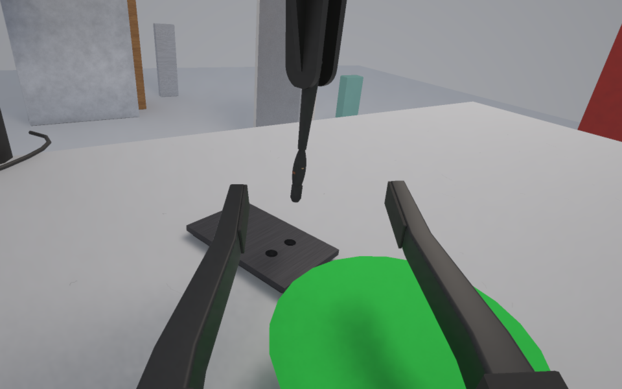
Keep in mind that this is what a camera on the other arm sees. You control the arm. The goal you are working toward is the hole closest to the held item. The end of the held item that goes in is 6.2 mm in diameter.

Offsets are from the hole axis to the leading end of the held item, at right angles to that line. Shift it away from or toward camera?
Toward

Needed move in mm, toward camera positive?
2 mm

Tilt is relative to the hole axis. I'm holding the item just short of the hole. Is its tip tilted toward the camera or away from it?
Toward the camera.

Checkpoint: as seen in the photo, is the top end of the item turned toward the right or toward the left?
right

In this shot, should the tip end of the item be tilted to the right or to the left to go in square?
It should be tilted to the right.

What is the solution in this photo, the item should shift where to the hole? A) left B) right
A
